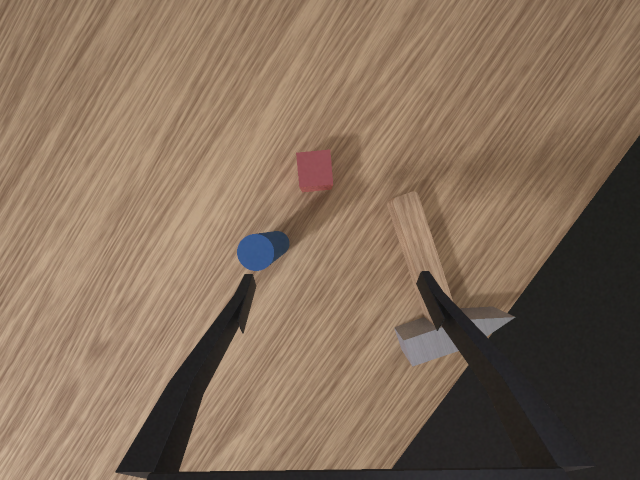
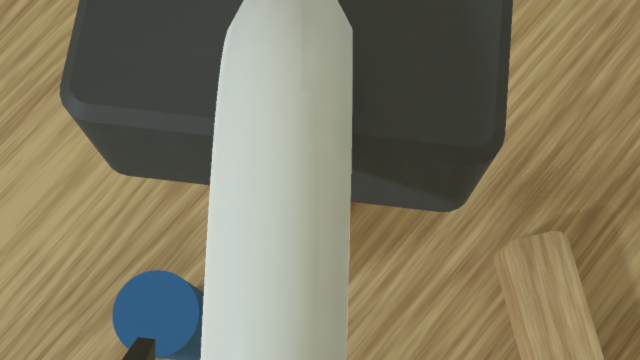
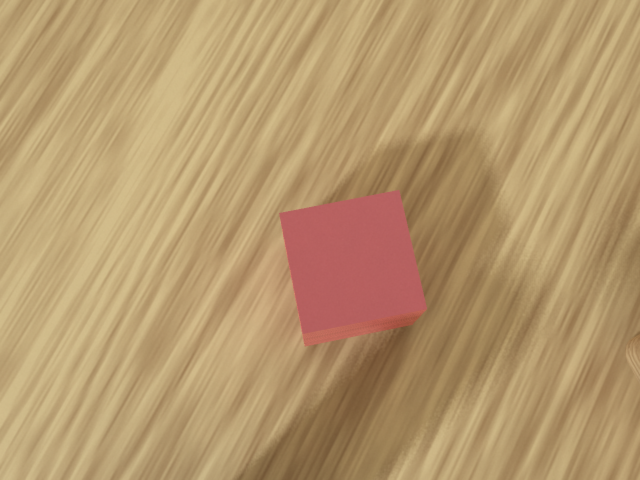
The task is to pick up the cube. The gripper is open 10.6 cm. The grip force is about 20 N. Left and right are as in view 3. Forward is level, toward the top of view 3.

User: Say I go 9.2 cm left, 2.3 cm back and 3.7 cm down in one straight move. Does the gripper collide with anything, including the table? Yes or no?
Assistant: No
